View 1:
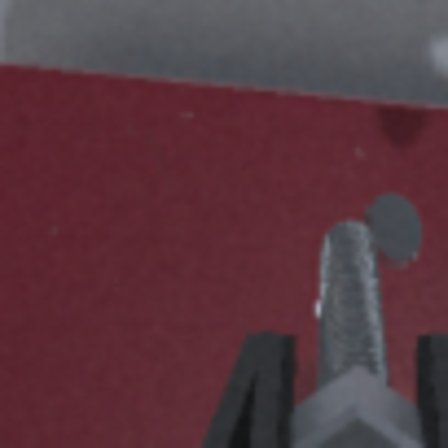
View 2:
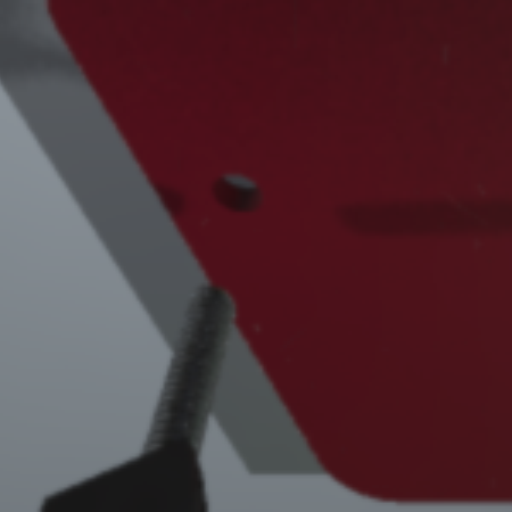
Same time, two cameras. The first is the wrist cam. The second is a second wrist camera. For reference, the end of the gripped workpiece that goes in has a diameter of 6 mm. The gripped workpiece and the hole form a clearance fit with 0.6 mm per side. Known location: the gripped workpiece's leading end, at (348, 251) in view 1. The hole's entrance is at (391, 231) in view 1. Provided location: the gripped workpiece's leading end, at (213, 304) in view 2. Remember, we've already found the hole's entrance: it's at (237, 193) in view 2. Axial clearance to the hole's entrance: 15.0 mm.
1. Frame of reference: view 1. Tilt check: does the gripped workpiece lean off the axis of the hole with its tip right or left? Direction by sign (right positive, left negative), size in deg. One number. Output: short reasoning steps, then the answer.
Tip at (348, 251)
30 mm back along its center line: (353, 403)
If it were straight, that would be at (252, 347)
The difference has a component of 98.3 px right
At about 11.94 px/mm, that's 98.3 / 11.94 = 8.2 mm
Its rear end leans asin(8.2 / 30) = 16° that way, so its tip points left
Final answer: -16

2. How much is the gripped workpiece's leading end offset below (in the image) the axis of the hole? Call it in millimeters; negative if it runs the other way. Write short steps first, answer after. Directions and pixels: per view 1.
Tip at (348, 251), hole at (391, 231)
Gap along the axis ≈ 15.0 mm
Pushed straight in, it lands at (382, 218)
Its miss has a component of 11.9 px up in the image
Scale that way ≈ 10.4 px/mm
Offset = 11.9 / 10.4 = 1.1 mm
Final answer: -1.1

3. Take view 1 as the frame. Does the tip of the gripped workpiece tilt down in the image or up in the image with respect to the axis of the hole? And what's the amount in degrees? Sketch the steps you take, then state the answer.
Tip at (348, 251)
30 mm back along its center line: (353, 403)
If it were straight, that would be at (252, 347)
The difference has a component of 53.4 px down in the image
At about 15.81 px/mm, that's 53.4 / 15.81 = 3.4 mm
Its rear end leans asin(3.4 / 30) = 7° that way, so its tip points up in the image
Final answer: 7 degrees up
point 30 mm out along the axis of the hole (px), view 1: (317, 309)
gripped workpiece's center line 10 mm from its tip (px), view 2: (195, 368)
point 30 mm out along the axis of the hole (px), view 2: (192, 429)
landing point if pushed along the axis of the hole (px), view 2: (234, 200)

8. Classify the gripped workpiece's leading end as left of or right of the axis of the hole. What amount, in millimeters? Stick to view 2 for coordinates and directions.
0.3 mm left
